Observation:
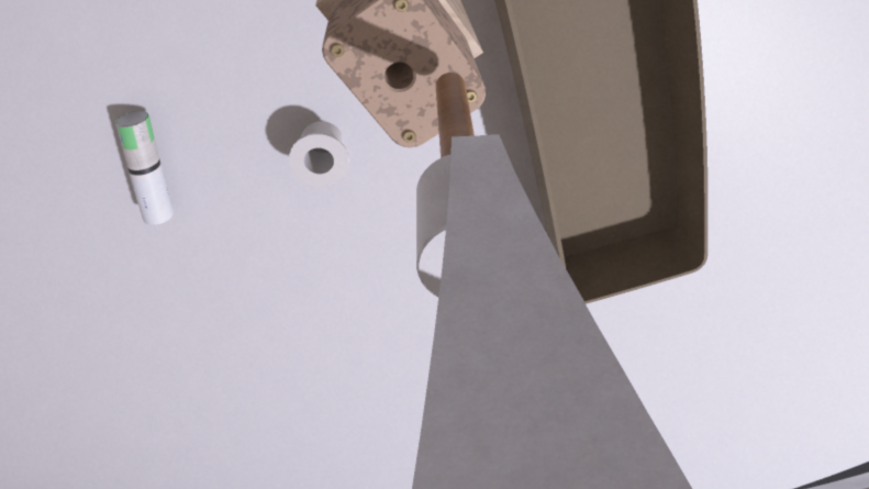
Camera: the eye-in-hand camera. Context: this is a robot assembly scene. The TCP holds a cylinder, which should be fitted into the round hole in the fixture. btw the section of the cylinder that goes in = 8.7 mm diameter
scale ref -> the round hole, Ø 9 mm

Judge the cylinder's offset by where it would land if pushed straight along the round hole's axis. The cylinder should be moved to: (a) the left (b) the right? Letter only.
a
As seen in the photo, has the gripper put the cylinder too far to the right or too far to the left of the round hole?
It has put it too far to the right.
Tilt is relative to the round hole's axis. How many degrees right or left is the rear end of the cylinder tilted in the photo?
3° left.
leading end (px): [450, 86]
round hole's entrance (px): [399, 76]
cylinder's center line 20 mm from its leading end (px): [454, 116]
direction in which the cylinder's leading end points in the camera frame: [0.00, -0.56, 0.83]
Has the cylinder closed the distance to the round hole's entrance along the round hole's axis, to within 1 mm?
no
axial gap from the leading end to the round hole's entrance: 10 mm
